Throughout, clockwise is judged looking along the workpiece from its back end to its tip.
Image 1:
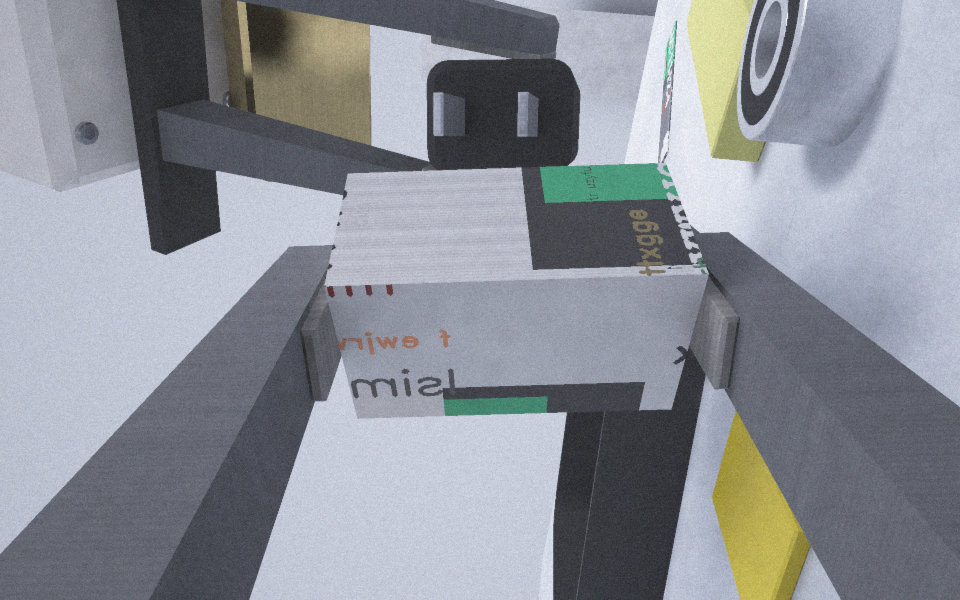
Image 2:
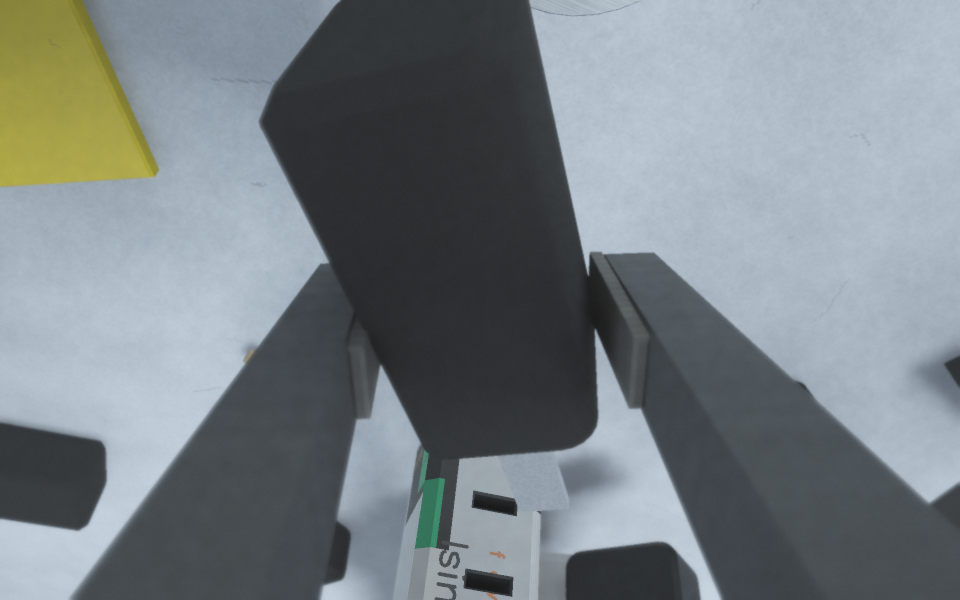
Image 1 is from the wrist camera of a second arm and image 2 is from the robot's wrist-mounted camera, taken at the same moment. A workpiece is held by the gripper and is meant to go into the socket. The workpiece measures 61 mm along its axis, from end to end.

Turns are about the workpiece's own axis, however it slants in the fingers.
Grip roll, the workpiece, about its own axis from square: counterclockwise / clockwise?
clockwise

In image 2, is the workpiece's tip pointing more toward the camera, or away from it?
away
